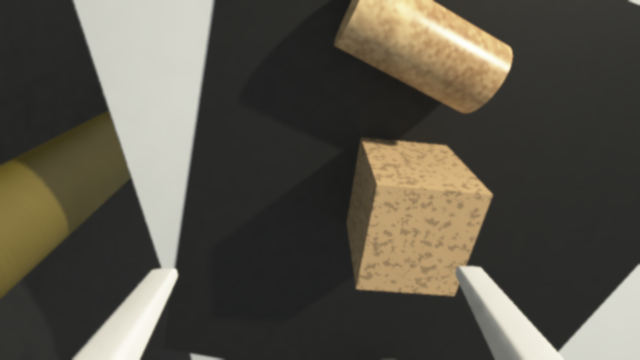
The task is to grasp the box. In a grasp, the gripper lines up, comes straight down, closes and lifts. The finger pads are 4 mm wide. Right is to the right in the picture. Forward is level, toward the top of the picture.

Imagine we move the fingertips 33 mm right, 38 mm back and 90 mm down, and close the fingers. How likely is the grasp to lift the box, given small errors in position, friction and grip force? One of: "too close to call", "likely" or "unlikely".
unlikely

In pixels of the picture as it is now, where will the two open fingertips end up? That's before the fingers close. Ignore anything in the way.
(296, 217) and (444, 216)

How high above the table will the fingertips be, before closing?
40 mm

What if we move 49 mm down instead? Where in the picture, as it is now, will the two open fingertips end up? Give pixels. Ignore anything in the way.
(216, 197) and (416, 196)

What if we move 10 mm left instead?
(145, 273) and (424, 270)
